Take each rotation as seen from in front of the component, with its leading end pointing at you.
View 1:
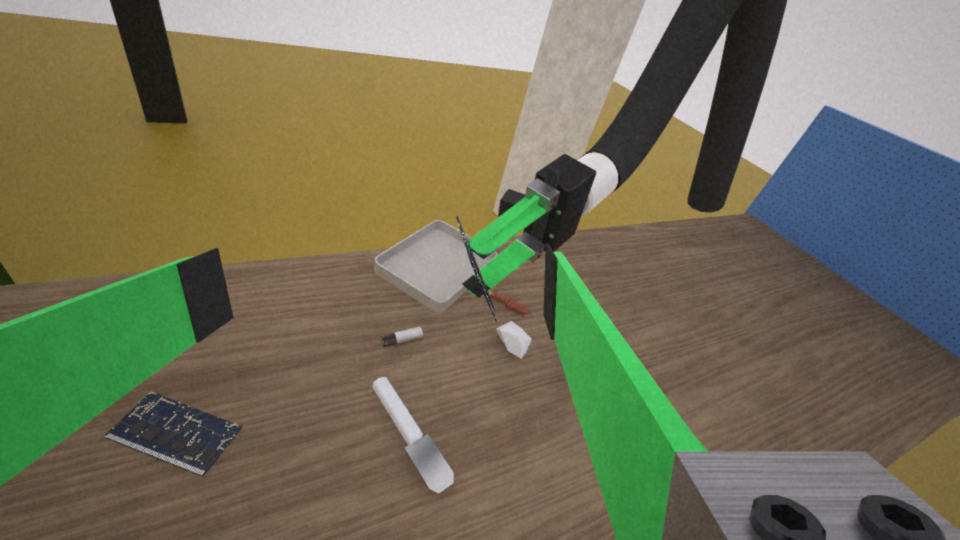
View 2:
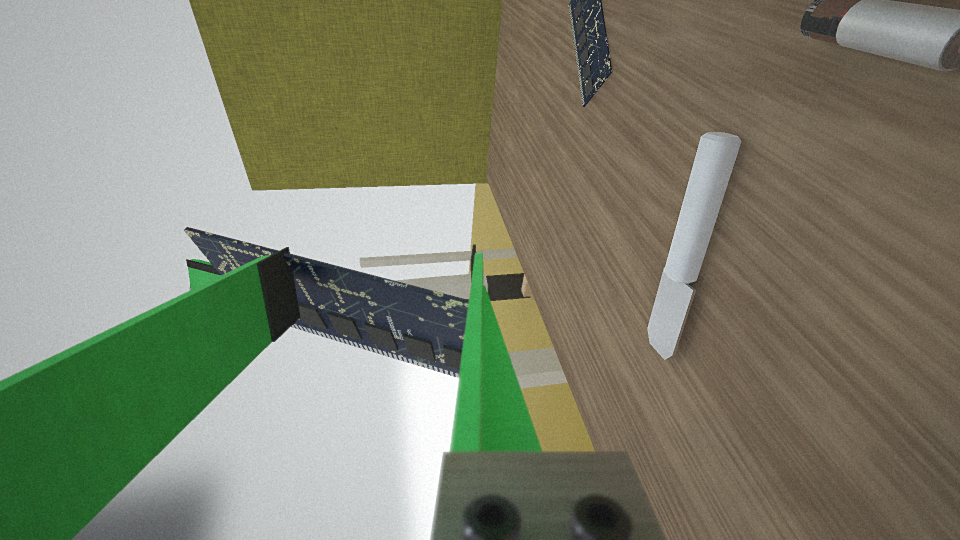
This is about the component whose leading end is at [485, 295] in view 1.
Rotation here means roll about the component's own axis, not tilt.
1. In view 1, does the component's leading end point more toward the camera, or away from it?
Toward
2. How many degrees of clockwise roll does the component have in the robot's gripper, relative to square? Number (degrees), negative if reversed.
-18.0
